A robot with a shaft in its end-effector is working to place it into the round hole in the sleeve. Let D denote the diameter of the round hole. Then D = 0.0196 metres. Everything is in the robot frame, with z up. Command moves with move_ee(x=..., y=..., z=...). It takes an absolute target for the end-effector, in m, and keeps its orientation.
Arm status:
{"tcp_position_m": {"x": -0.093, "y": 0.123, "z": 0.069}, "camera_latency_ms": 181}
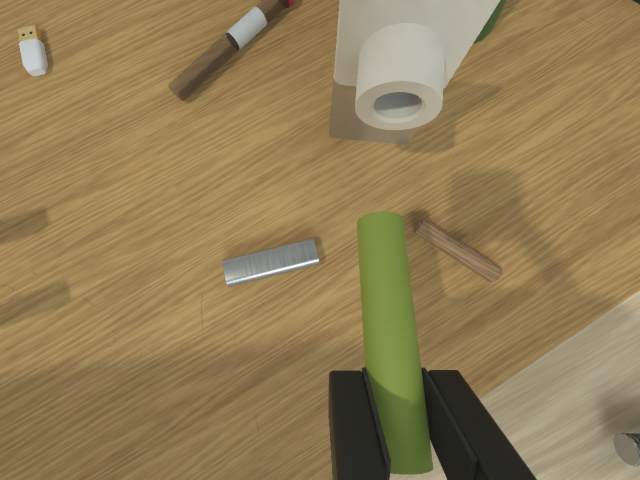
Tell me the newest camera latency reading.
181 ms
